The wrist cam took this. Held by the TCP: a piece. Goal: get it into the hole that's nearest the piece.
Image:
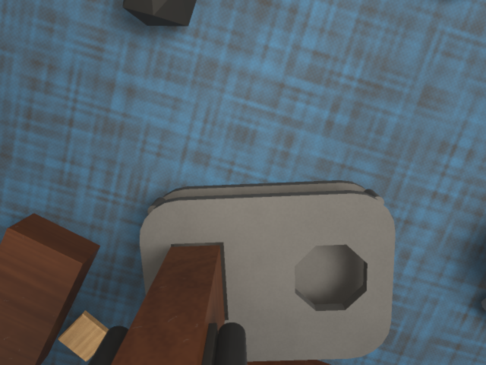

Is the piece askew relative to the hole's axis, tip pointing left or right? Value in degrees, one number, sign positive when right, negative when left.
-0.1
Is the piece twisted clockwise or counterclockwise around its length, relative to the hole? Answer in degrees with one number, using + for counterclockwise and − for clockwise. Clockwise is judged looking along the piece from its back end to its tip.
0.0
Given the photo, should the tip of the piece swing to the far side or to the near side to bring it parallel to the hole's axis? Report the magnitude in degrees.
far side, 0.1 degrees
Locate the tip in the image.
[198, 284]
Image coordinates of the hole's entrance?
[200, 283]
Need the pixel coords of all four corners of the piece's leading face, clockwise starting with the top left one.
[170, 246], [219, 244], [224, 319], [178, 321]
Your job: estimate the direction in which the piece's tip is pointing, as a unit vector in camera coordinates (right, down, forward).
[0.02, -0.23, 0.97]
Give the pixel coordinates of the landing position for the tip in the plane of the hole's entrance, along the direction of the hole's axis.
[199, 281]
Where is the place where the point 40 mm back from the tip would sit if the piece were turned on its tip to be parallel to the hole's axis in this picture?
[179, 353]
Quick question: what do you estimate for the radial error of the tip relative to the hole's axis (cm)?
0.08 cm
